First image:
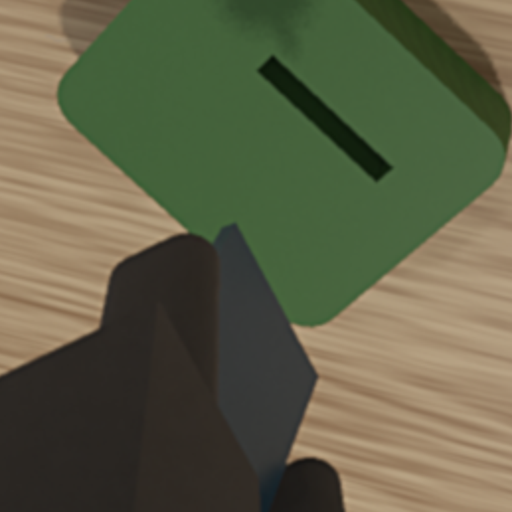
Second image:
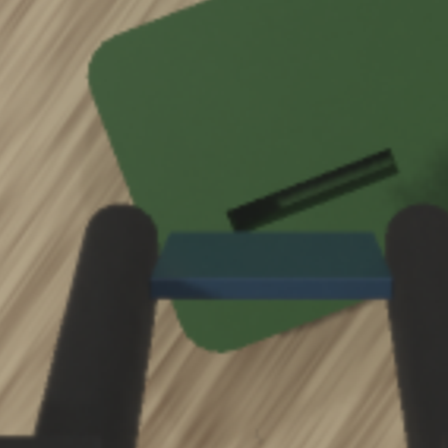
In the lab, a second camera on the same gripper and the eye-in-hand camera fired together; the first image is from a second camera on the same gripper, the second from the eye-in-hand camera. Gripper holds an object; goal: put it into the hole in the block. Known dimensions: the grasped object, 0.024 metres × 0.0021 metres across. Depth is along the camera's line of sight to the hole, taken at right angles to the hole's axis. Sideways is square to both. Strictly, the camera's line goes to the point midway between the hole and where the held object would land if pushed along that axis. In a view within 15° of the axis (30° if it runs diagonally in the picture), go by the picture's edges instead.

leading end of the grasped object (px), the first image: (271,302)
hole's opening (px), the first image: (325,119)
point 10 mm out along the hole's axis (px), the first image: (311,145)
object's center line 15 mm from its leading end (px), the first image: (242,365)
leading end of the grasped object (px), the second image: (271,239)
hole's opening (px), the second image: (312,192)
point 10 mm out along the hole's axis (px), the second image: (314,201)
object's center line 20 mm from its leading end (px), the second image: (271,268)
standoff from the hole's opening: 46.5 mm
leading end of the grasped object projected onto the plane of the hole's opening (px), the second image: (271,191)
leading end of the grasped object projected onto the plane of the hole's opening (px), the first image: (341,152)

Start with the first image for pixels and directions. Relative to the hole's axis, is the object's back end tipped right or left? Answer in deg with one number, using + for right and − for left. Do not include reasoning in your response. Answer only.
0

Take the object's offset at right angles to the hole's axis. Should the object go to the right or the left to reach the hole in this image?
The left

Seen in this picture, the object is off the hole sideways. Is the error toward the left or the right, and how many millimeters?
Toward the right, 4.5 mm

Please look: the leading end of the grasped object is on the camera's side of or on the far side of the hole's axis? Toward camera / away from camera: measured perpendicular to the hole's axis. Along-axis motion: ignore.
far side

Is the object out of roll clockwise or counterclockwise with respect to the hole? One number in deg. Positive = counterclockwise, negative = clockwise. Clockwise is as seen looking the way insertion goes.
-21
